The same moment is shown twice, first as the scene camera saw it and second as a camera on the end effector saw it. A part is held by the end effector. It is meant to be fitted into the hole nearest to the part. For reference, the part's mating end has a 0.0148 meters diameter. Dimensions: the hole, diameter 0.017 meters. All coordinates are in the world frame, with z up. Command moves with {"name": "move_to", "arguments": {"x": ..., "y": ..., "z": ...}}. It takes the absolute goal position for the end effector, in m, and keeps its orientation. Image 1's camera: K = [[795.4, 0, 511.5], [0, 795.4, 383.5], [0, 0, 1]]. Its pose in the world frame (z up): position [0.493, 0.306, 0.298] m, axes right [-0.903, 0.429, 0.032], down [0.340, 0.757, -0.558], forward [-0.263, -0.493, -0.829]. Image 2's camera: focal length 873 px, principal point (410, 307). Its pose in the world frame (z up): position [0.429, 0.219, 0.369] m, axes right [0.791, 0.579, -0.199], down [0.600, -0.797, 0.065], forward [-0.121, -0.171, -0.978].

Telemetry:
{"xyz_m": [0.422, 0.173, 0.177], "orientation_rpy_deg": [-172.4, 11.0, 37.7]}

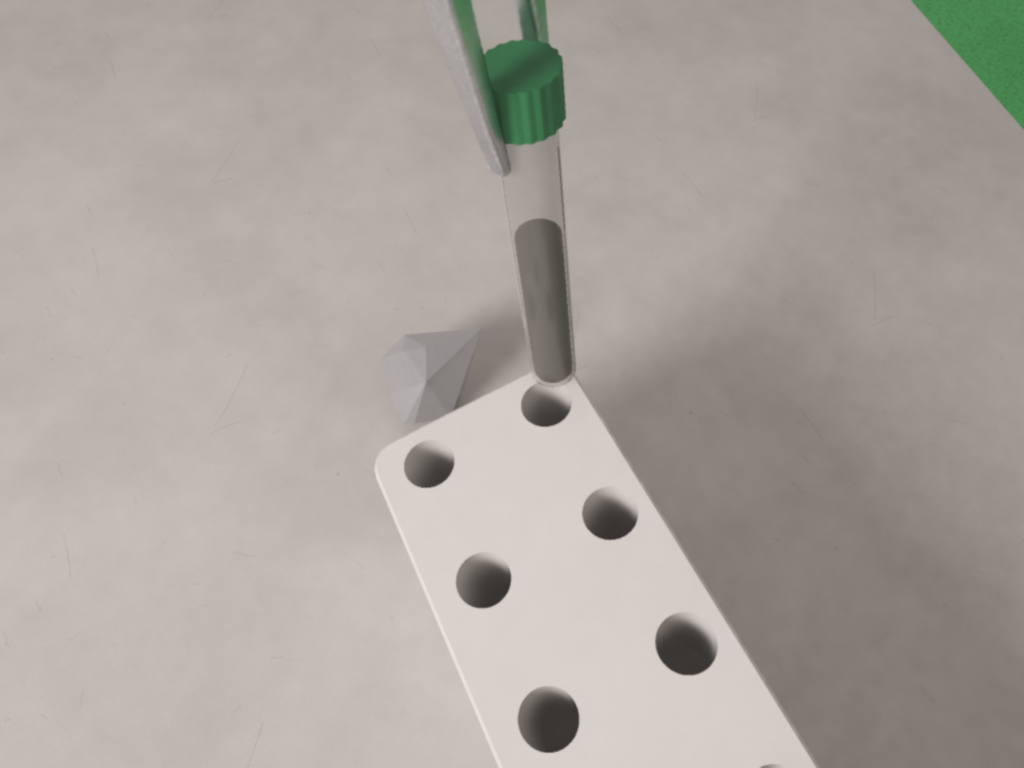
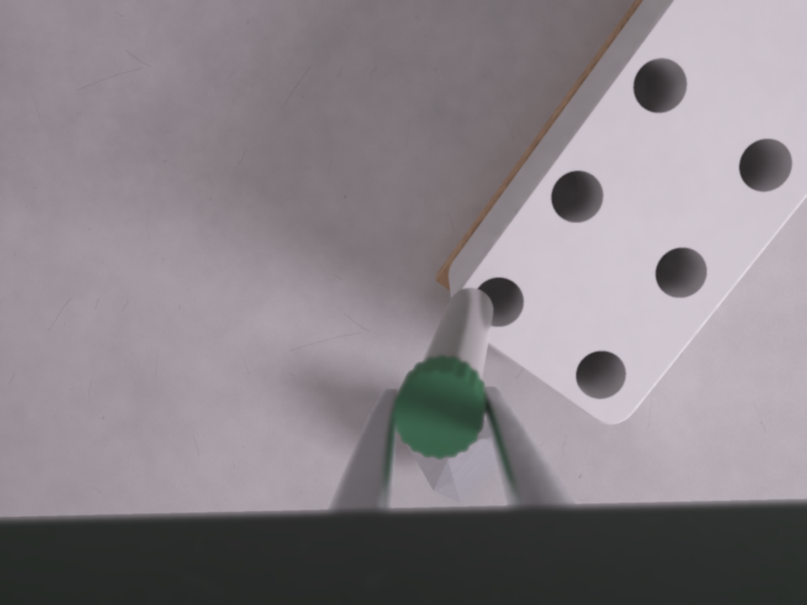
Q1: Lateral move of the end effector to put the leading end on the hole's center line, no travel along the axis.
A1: {"name": "move_to", "arguments": {"x": 0.429, "y": 0.180, "z": 0.176}}
